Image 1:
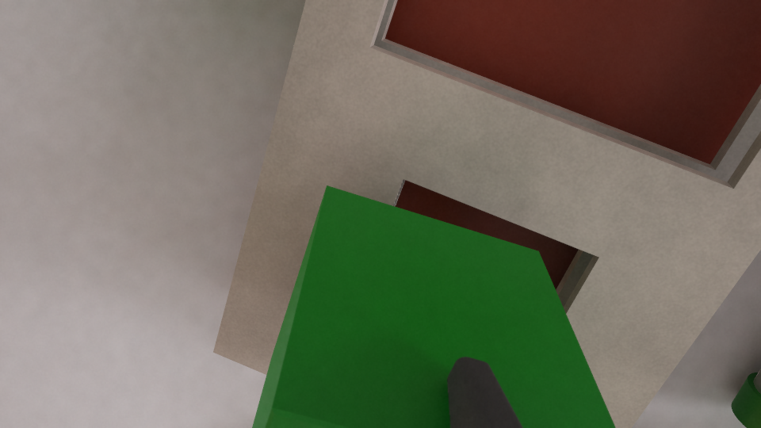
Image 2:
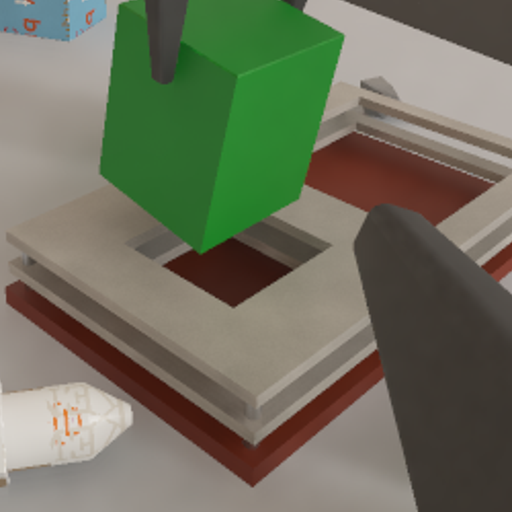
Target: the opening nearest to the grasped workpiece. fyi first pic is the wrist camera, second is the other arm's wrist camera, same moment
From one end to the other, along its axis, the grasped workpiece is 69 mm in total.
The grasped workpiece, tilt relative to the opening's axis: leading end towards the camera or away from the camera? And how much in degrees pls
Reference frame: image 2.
away, 8 deg
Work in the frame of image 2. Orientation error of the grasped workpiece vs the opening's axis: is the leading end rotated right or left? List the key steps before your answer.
Leading end at (199, 187)
50 mm back along its center line: (223, 68)
If it were straight, that would be at (202, 58)
The difference has a component of 21.3 px right
At about 2.98 px/mm, that's 21.3 / 2.98 = 7.1 mm
Its rear end leans asin(7.1 / 50) = 8° that way, so its leading end points left
So: left
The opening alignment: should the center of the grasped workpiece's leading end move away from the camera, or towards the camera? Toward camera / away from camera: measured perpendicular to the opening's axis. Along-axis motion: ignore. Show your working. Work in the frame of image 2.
Image 2: leading end at (199, 187), opening at (228, 244)
Image 1: leading end at (397, 305), opening at (460, 299)
Let g be the gap along the axis, d the offset away from image 2's camera, and s the offset to the right in image 2
s ≈ -11.0 mm
In image 2 it looks 20.0 mm out along the axis: 0.84 g + 0.54 d + 0.01 s = 20.0
In image 1 it looks 4.2 mm out along the axis: 0.51 g - 0.76 d - 0.41 s = 4.2
Solving: g = 16.5 mm, d = 11.5 mm
So: towards
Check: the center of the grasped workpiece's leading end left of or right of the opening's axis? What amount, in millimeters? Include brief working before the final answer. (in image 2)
Leading end at (199, 187), opening at (228, 244)
Gap along the axis ≈ 16.5 mm
Pushed straight in, it lands at (198, 226)
Its miss has a component of 30.0 px left
Scale that way ≈ 2.73 px/mm
Offset = 30.0 / 2.73 = 11.0 mm
So: left, 11.0 mm
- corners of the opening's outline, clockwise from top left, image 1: (403, 179), (599, 257), (511, 406), (342, 336)
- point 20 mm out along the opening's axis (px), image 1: (454, 341)
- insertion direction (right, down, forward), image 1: [0.20, -0.38, 0.90]
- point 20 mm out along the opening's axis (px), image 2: (230, 195)
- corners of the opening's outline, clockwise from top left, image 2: (123, 243), (224, 192), (333, 245), (233, 308)
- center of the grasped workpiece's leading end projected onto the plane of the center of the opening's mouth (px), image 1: (408, 274)
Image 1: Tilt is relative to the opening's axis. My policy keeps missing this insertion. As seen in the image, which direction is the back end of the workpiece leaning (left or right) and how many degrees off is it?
Right, 11 degrees
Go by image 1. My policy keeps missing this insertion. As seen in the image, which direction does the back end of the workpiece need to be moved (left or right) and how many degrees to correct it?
Left, 11 degrees
